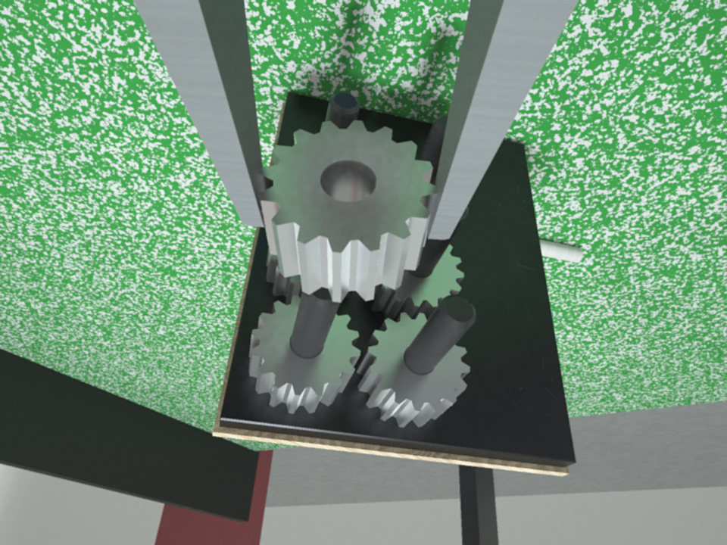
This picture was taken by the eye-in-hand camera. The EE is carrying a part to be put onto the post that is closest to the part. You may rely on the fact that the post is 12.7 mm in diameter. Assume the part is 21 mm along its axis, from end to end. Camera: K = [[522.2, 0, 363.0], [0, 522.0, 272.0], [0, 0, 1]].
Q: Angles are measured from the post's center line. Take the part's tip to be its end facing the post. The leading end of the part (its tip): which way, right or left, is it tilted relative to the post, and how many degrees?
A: Right, 10°
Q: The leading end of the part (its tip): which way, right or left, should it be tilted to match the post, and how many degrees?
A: Left, 10°
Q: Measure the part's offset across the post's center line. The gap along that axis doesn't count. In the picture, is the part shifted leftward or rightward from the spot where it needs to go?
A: It's shifted rightward.
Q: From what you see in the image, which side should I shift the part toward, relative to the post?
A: The left
